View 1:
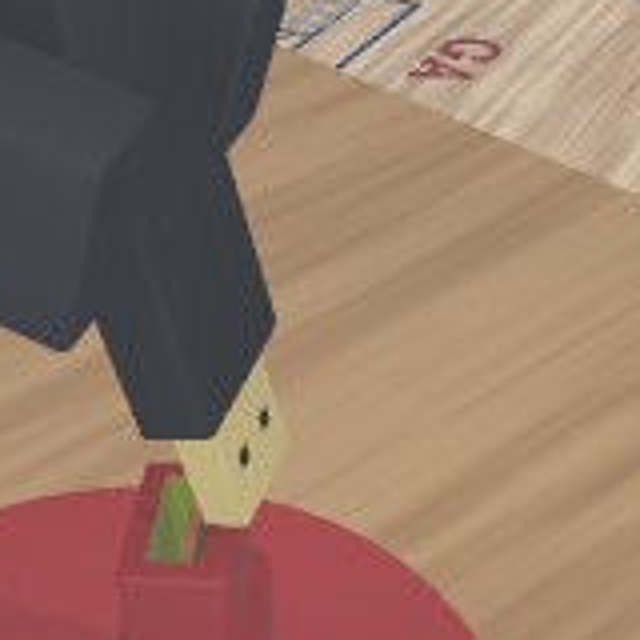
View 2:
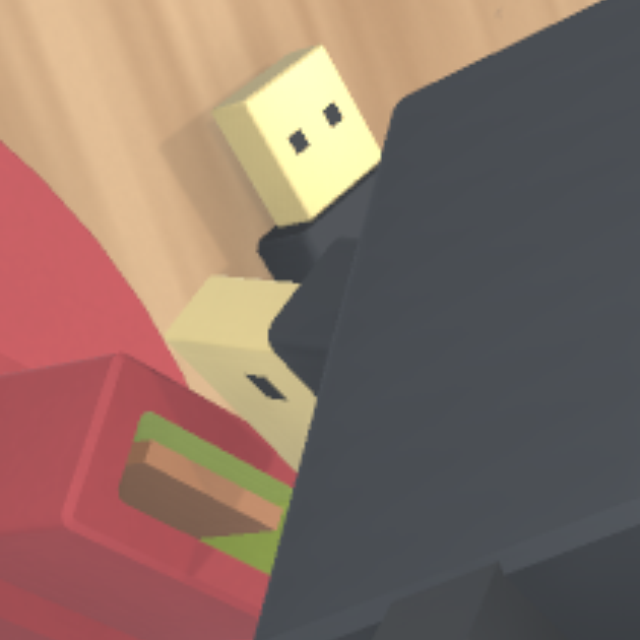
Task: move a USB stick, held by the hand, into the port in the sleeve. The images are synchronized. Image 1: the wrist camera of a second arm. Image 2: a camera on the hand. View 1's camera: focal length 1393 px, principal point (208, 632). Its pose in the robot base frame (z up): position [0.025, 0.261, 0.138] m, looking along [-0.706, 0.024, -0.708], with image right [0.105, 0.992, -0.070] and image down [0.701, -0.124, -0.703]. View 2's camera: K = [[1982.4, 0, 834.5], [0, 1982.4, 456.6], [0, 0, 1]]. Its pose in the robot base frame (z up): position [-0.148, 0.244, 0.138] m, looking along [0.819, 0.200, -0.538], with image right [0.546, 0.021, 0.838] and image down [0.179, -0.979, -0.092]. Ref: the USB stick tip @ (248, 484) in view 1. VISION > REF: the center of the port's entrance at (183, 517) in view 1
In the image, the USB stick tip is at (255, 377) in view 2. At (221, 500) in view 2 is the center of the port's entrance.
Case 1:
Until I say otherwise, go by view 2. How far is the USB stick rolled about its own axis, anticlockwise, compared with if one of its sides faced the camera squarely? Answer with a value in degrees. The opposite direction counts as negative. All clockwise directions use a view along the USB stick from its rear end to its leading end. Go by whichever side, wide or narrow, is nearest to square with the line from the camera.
-33.2
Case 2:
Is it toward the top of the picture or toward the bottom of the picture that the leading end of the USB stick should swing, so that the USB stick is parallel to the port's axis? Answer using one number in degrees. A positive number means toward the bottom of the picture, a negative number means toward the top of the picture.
11.0
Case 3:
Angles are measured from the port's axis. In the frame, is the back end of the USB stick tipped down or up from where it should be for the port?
down
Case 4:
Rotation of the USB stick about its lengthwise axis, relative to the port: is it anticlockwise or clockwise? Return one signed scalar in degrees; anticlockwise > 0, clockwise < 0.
-13.9
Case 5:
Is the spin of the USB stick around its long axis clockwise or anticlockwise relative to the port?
Clockwise
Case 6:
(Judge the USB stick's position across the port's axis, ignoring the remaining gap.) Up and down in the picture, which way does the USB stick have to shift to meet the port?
Down
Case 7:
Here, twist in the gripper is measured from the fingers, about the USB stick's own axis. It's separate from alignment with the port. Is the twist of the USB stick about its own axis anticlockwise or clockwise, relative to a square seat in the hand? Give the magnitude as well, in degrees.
Clockwise, 0.4 deg
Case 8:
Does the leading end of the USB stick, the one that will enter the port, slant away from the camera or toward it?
away
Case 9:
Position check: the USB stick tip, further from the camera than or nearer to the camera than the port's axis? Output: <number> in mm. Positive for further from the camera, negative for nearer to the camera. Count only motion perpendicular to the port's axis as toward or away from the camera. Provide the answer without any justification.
1.4
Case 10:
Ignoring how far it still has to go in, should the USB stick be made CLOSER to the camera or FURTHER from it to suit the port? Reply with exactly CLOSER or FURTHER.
CLOSER
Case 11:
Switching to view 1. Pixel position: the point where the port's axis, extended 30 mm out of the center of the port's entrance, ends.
(151, 232)
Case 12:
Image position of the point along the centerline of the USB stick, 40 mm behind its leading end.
(107, 79)
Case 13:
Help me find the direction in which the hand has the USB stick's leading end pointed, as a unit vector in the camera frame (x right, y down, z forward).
[0.29, 0.69, 0.66]
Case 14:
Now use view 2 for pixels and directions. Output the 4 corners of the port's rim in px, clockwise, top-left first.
(143, 407), (317, 501), (293, 586), (114, 498)
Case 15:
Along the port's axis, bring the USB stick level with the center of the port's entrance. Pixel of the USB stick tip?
(222, 382)
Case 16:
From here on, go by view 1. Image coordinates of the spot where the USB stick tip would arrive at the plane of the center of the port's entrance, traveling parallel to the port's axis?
(250, 505)
